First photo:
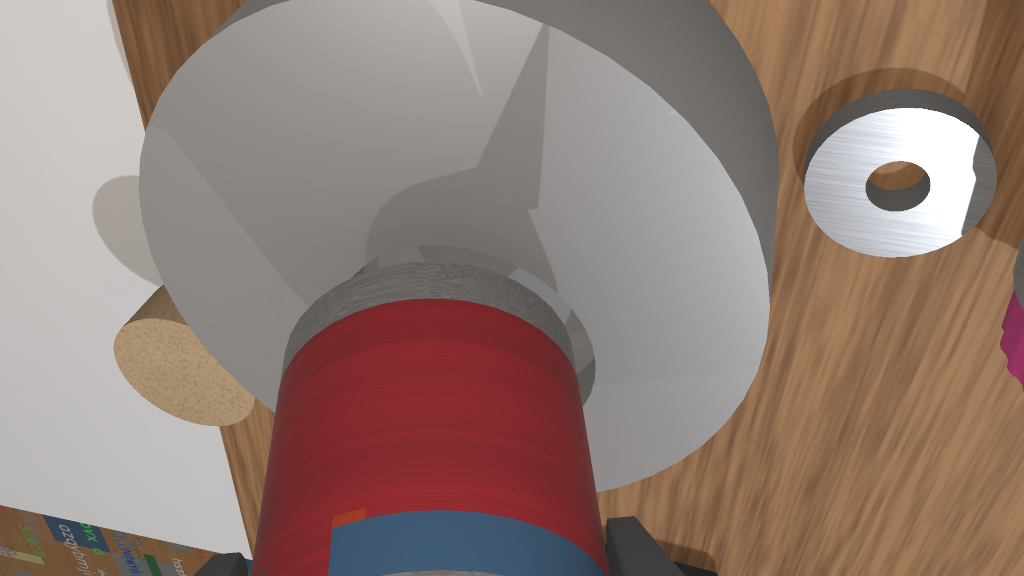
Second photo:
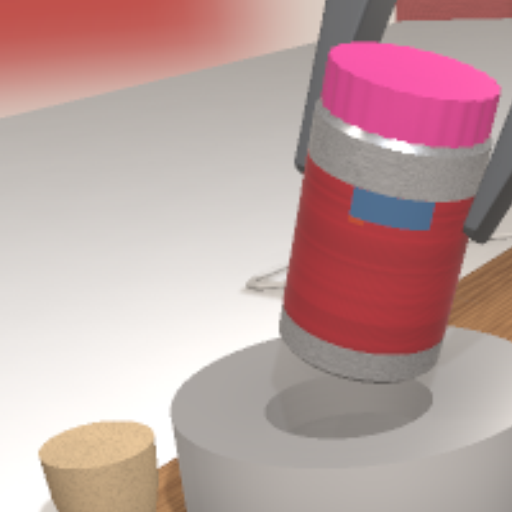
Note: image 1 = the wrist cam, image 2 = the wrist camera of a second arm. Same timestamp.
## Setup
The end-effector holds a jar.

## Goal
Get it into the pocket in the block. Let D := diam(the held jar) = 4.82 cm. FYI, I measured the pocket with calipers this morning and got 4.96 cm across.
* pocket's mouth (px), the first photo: [464, 350]
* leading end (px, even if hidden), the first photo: [430, 364]
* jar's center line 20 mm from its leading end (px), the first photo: [431, 457]
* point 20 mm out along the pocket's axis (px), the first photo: [432, 431]
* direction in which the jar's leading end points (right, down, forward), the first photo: [-0.07, -0.65, 0.75]
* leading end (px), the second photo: [358, 344]
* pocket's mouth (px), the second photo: [348, 403]
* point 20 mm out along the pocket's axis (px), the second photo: [342, 339]
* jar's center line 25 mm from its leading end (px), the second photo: [374, 268]
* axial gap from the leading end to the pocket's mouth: 14.6 mm
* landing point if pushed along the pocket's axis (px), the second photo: [362, 389]
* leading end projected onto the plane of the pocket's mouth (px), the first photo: [454, 308]
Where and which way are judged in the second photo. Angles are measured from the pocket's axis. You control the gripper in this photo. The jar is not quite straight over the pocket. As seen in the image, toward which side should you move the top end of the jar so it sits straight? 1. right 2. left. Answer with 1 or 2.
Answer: 2
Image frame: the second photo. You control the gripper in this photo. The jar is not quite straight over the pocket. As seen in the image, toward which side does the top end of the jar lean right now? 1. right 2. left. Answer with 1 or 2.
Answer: 1
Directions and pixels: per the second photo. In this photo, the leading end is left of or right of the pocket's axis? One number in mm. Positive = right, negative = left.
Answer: +4.4
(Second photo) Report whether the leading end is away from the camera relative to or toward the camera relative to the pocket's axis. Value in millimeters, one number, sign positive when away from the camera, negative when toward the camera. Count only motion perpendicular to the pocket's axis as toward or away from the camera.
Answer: +9.6
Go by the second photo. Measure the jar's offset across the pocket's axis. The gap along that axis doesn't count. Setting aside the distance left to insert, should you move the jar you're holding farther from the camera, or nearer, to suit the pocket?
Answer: Nearer
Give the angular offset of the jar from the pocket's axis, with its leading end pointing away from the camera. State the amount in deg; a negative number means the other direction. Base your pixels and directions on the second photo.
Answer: +9
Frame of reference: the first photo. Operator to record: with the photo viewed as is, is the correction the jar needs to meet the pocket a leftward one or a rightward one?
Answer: Rightward
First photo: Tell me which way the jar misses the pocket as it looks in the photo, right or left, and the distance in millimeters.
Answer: Left, 4.5 millimeters
